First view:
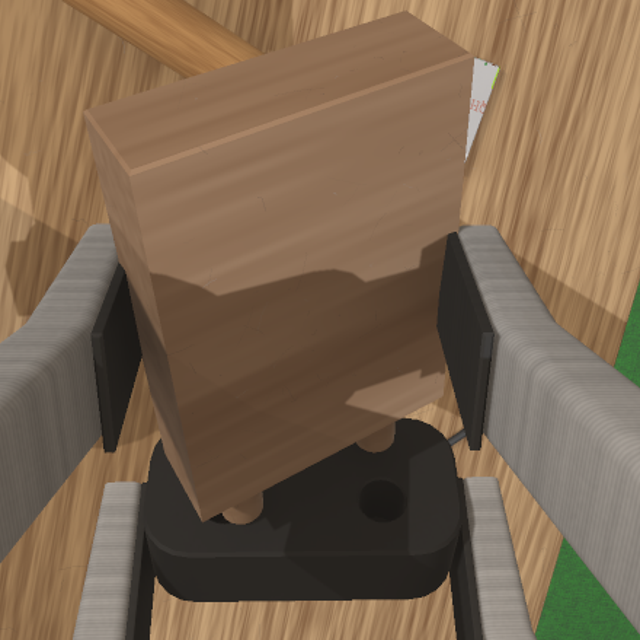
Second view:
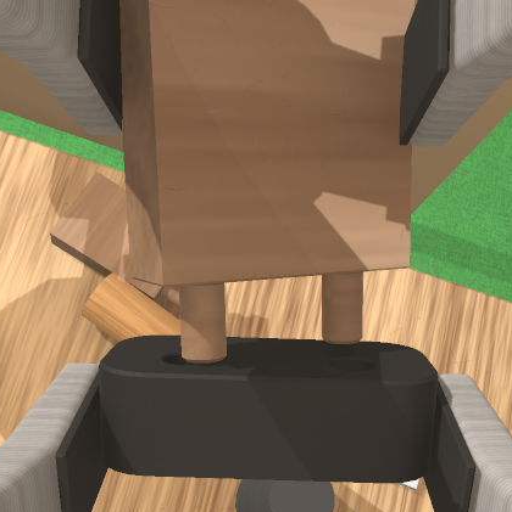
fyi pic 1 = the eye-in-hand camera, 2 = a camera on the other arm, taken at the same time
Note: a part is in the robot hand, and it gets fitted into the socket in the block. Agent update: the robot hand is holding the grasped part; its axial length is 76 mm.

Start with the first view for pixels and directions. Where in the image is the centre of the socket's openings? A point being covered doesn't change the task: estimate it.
(304, 500)
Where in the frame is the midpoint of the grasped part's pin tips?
(310, 471)
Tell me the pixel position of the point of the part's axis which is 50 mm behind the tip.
(296, 250)
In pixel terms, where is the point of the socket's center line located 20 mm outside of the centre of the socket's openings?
(305, 429)
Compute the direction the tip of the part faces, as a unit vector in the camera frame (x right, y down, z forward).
[0.03, 0.77, 0.64]
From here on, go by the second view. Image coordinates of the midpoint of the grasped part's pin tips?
(277, 349)
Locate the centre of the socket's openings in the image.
(270, 361)
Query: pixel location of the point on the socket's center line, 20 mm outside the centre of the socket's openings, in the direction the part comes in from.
(274, 233)
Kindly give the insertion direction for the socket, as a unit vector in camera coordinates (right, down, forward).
[-0.03, 0.97, 0.24]
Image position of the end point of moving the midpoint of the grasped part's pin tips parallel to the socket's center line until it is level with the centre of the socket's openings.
(276, 353)
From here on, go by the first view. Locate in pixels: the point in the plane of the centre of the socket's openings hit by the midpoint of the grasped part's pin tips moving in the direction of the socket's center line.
(310, 473)
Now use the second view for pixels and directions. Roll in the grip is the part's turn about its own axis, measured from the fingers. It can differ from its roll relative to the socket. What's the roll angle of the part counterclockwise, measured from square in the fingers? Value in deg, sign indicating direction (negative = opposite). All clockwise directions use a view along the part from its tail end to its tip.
29.4
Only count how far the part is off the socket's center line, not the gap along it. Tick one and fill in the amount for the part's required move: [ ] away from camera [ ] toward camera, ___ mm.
Toward camera, 5 mm
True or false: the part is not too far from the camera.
False
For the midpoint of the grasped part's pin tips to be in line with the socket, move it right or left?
left
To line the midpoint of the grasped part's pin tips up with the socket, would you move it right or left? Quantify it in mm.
left, 1 mm
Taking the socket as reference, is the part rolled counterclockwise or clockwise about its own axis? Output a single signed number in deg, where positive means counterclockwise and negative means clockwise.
29.5
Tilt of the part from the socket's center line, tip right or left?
right
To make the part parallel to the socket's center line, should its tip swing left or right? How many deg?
left, 2.9°
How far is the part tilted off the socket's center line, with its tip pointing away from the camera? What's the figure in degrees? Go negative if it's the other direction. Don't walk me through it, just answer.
-2.2
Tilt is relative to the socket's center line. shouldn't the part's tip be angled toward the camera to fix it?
no
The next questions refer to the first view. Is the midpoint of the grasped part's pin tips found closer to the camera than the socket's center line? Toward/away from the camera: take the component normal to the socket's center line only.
no
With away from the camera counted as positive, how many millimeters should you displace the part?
-5 mm
